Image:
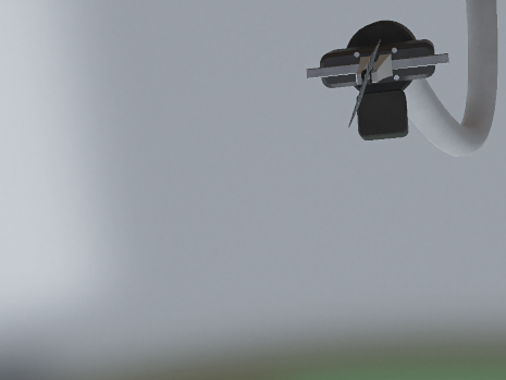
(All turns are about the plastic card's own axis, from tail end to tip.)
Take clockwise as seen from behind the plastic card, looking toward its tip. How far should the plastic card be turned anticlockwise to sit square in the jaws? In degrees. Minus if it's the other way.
-23.9
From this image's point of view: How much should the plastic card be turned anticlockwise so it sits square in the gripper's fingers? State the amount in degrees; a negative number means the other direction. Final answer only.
23.9
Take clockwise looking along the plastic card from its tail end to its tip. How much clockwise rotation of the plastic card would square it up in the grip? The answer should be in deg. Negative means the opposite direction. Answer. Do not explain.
23.9
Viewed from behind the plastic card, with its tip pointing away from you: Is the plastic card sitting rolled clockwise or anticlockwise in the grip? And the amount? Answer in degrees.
Anticlockwise, 23.9°
